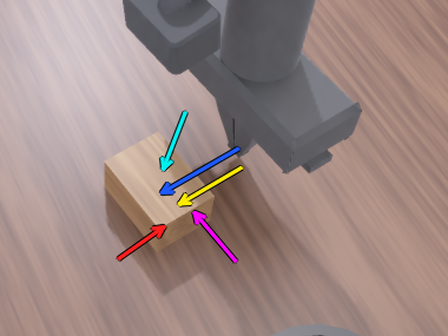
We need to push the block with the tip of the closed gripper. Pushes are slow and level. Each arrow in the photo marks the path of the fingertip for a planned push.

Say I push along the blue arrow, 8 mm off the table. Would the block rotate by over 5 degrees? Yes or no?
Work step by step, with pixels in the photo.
The push goes from [238, 148] to [162, 192].
In the photo, it goes mostly left.
The center of mass is at [157, 191]. Projected to the push's height, it's at [157, 196].
The push's line passes through the center of mass.
Pushing left, through the center of mass, slides it with almost no turn.
Answer: No
